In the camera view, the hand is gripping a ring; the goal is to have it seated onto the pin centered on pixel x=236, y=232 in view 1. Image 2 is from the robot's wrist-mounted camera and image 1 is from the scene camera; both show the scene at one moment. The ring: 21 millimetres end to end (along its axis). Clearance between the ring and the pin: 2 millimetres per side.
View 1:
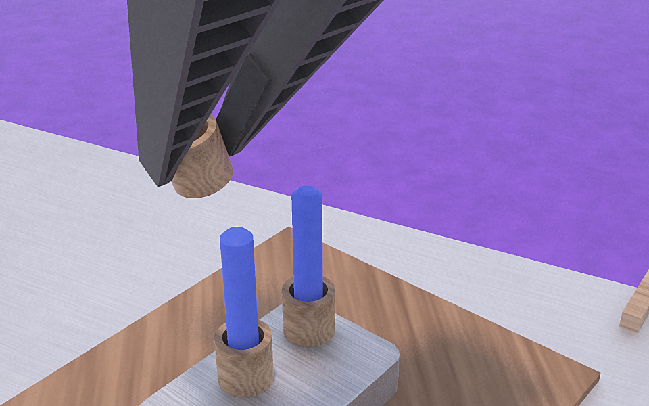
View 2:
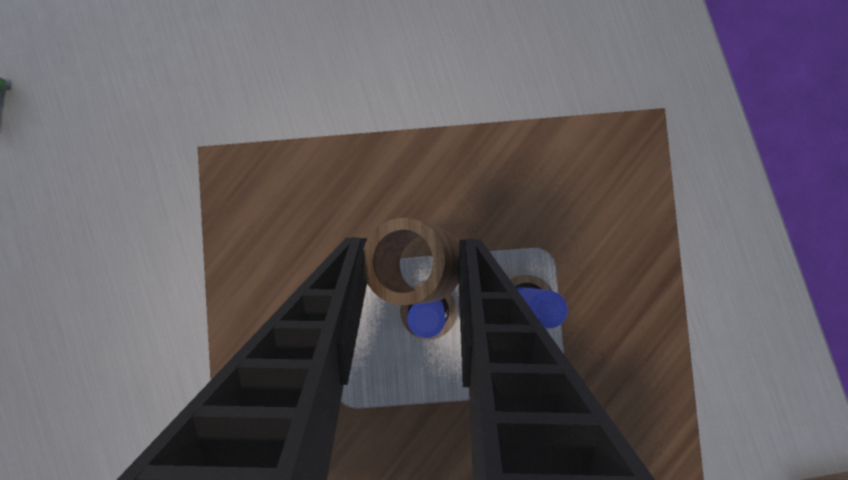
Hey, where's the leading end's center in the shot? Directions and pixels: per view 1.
(203, 177)

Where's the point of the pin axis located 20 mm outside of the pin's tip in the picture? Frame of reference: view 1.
(232, 183)

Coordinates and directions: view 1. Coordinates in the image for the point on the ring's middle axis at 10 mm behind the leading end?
(195, 156)

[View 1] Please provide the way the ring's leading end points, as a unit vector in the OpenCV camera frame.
[0.20, 0.73, 0.66]

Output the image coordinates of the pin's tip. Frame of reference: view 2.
(426, 319)

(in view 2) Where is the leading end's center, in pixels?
(426, 263)

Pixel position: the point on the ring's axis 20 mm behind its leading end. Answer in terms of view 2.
(403, 261)

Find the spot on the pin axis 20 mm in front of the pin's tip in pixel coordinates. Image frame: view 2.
(425, 324)

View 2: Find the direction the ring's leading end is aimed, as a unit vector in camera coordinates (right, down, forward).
[0.29, 0.07, 0.96]

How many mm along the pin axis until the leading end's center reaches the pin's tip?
15.4 mm

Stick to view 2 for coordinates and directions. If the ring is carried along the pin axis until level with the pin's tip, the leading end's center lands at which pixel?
(427, 264)

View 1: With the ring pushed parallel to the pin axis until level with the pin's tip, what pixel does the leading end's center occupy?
(206, 214)

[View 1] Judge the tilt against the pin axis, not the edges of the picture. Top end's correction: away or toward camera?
away

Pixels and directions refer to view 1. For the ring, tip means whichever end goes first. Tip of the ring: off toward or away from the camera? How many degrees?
Away, 9°

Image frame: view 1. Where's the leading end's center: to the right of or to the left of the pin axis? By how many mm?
Left, 9.9 mm

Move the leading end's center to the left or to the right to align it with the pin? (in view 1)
Right

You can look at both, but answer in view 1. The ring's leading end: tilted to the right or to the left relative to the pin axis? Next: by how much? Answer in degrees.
Right, 13°

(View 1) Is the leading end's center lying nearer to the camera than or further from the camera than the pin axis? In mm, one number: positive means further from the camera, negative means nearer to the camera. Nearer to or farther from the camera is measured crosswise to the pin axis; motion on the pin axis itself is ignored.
+13.5

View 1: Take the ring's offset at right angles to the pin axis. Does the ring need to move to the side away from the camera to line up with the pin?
No
